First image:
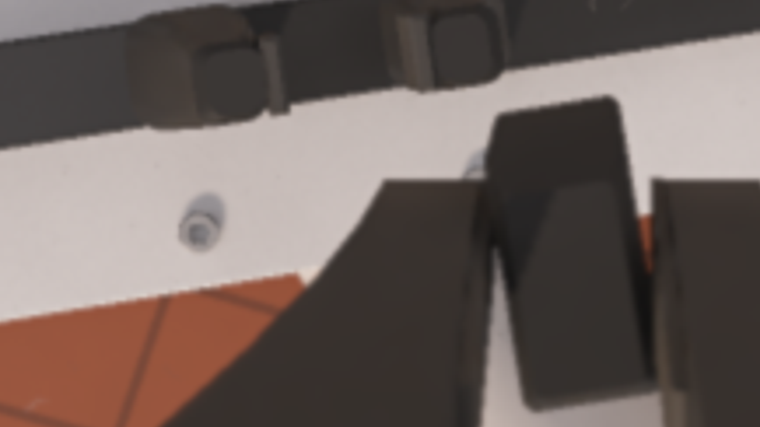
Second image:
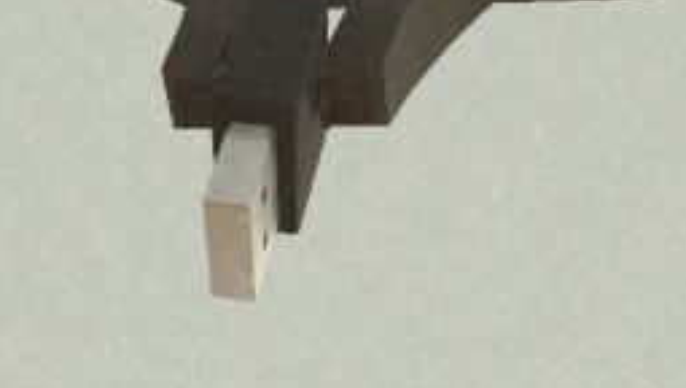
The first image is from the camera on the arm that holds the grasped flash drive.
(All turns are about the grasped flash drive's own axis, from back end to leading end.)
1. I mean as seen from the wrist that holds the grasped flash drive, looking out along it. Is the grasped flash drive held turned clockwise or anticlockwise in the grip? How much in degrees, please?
9.3° anticlockwise

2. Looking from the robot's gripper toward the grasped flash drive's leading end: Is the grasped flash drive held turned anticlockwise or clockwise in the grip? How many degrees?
9.3° anticlockwise

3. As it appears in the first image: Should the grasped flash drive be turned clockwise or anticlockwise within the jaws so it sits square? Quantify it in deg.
9.3° clockwise
